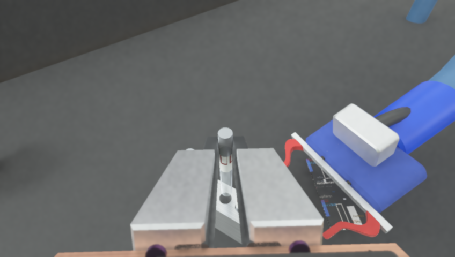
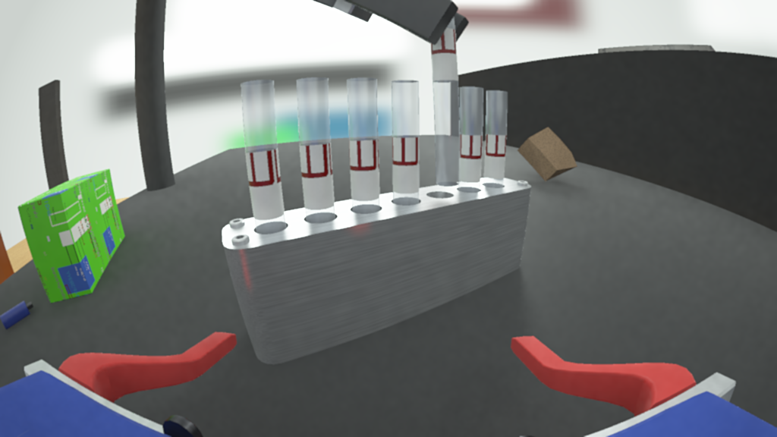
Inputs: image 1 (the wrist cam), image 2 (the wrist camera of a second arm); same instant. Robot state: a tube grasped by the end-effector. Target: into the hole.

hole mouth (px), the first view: (225, 198)
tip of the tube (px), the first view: (226, 191)
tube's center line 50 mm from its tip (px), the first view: (225, 160)
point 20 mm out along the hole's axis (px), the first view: (224, 186)
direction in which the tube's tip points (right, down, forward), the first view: [0.01, 0.68, 0.73]
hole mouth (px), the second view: (440, 194)
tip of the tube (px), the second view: (448, 184)
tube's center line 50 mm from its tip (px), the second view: (444, 58)
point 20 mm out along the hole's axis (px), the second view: (441, 146)
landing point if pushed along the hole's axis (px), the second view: (447, 196)
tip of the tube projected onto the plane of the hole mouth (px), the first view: (226, 194)
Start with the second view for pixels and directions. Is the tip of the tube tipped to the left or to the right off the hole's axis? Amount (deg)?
right, 2°
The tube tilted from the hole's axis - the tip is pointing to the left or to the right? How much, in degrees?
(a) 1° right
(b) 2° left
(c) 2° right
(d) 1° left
c
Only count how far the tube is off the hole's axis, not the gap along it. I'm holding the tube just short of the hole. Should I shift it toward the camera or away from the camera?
I should shift it away from the camera.
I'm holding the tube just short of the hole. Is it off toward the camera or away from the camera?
It's off toward the camera.
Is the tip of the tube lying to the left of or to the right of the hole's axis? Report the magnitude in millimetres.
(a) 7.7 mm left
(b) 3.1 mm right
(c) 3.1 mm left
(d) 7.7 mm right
b
